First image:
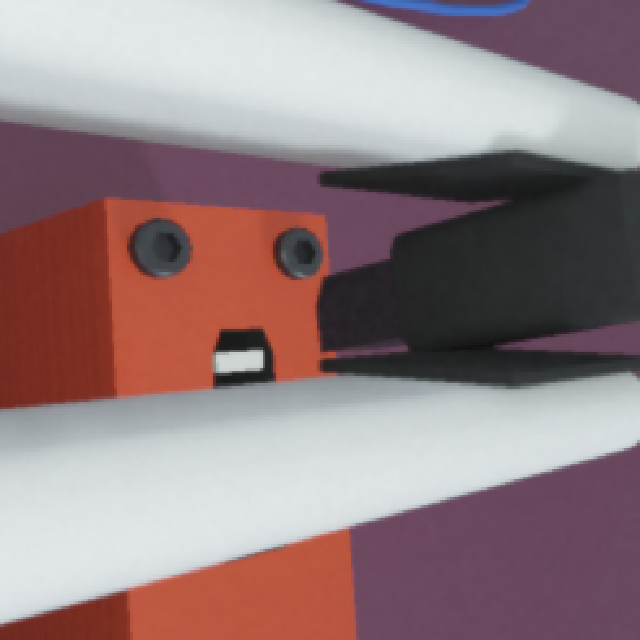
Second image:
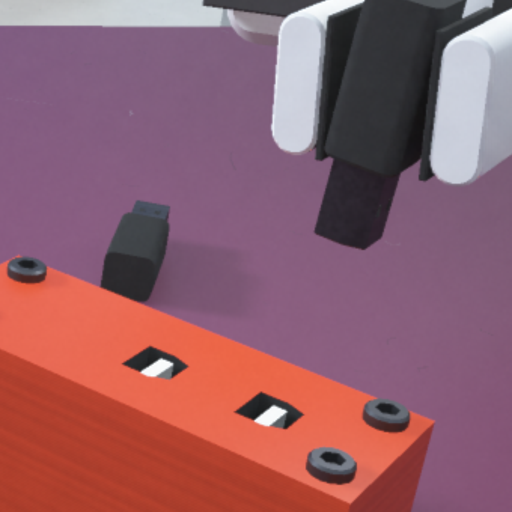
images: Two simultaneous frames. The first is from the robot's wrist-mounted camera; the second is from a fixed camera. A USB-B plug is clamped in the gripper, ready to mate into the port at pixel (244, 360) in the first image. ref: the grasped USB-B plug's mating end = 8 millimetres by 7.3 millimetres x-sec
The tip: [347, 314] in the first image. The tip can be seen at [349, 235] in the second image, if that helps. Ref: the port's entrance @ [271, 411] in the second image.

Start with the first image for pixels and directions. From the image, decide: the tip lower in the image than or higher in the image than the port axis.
Higher
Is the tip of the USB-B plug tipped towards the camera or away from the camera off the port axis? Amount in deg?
Towards, 1°
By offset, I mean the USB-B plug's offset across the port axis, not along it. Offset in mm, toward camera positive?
6.6 mm
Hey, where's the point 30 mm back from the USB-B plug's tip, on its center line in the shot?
[603, 255]
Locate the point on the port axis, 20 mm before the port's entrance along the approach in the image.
[353, 349]
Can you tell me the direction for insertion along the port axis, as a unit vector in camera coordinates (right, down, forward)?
[-0.80, 0.11, 0.59]
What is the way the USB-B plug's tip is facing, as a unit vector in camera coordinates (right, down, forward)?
[-0.80, 0.17, 0.57]
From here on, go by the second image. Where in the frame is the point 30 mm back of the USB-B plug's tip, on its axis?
[406, 31]
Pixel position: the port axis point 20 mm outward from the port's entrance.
[296, 289]
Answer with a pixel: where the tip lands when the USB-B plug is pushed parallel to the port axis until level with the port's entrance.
[311, 403]
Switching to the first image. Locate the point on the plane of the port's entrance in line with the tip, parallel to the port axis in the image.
[190, 336]
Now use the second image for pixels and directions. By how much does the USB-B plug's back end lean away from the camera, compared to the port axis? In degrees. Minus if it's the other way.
-2
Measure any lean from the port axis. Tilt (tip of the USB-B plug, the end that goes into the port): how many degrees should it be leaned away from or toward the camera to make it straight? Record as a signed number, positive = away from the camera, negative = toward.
-2°
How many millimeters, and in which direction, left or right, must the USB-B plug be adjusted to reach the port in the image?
5.4 mm, left
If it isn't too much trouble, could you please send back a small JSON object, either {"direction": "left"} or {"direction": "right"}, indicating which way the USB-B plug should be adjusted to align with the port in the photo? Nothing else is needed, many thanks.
{"direction": "left"}
